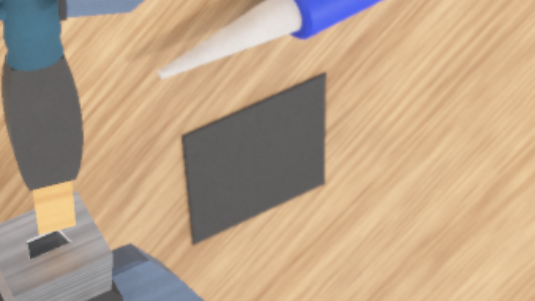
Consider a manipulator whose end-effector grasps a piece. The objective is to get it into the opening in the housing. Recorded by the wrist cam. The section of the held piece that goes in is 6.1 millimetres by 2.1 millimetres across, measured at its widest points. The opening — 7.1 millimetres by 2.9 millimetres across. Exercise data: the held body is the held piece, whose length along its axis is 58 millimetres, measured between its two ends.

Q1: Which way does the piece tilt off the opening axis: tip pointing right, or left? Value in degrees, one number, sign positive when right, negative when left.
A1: +2
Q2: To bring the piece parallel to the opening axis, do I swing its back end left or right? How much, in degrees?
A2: Right, 2 deg
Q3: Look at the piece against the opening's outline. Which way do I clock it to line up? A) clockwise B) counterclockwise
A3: B
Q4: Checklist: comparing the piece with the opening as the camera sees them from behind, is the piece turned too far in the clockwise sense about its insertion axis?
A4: Yes
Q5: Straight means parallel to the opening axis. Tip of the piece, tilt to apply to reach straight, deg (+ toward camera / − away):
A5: -8°
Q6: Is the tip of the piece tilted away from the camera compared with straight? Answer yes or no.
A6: no
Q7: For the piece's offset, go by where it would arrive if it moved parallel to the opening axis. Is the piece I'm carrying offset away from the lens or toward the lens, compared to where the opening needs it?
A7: It's offset away from the lens.
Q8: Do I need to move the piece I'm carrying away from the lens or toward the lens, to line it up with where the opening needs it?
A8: I need to move it toward the lens.
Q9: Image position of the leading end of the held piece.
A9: [55, 225]
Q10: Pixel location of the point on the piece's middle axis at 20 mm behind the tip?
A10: [46, 145]
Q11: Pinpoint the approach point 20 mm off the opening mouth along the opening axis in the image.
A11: [41, 180]
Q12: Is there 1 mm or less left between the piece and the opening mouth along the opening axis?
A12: No
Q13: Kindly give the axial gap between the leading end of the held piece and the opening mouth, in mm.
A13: 4.5 mm
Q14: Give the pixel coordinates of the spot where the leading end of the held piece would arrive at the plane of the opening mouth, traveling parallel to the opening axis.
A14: [56, 238]
